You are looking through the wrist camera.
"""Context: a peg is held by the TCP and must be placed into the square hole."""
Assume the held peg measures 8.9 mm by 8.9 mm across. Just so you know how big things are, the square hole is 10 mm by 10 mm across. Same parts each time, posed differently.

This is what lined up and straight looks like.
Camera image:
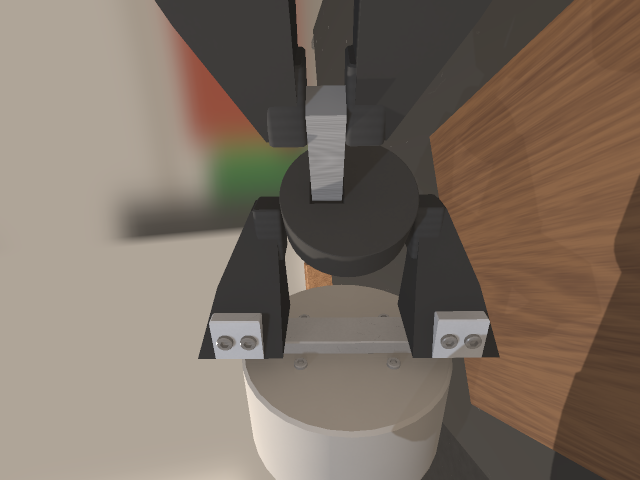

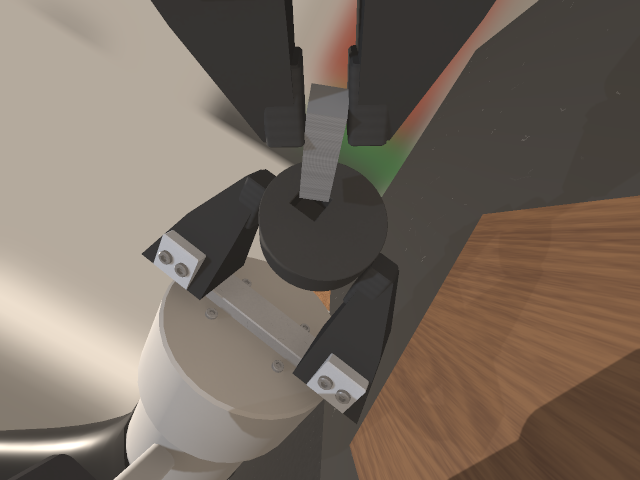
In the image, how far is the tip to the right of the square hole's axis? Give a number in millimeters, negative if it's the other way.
0.1

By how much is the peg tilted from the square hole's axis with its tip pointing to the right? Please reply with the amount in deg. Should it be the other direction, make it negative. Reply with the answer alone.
4
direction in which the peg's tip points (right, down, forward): [-0.10, 0.43, 0.90]

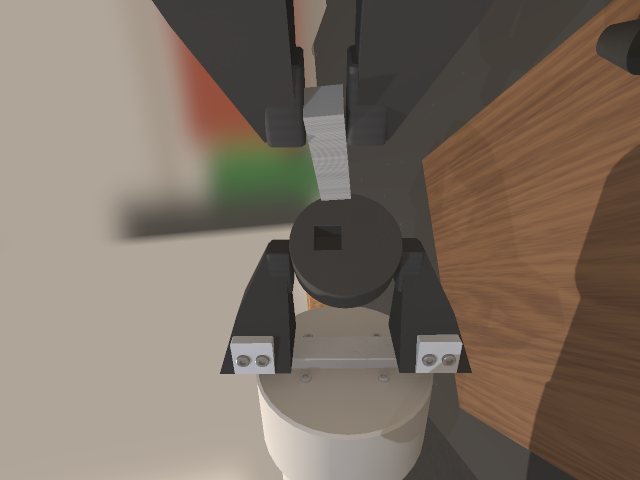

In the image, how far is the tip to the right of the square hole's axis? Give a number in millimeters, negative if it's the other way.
2.5

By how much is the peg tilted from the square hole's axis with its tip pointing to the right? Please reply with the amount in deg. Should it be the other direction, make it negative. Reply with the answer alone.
5
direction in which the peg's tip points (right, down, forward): [0.12, 0.42, 0.90]

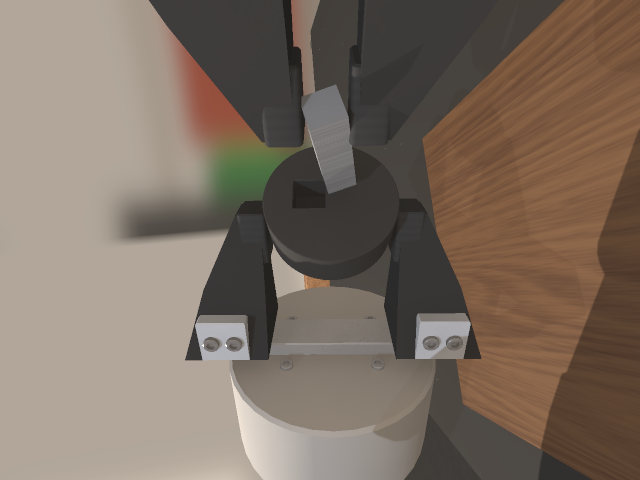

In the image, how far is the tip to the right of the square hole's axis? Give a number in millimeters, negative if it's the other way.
9.0

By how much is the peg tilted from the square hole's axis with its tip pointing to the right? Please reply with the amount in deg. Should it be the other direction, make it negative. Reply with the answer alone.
7
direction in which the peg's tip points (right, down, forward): [0.14, 0.28, 0.95]
